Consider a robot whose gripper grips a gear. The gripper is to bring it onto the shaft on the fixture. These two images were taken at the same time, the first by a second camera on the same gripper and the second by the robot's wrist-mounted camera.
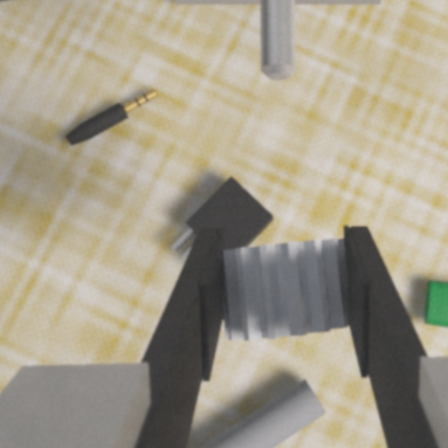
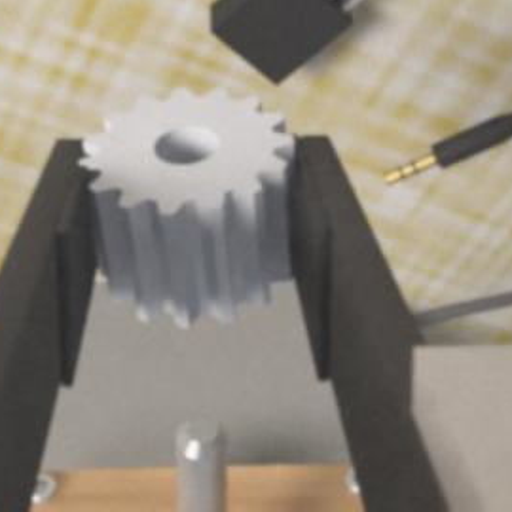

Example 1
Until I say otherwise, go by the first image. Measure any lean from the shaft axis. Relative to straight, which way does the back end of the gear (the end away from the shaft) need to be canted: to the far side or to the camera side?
Camera side
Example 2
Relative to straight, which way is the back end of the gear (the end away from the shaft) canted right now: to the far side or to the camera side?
Far side
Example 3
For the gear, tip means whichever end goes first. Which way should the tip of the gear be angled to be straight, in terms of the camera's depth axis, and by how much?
Away from the camera, 3°
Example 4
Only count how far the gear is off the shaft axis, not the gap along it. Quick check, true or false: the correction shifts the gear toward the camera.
False
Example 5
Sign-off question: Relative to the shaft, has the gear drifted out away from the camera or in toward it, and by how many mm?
In toward the camera, 0.7 mm
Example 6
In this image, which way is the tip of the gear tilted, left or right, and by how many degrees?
Left, 5 degrees
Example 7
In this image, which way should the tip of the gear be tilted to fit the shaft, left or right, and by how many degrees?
Right, 5 degrees
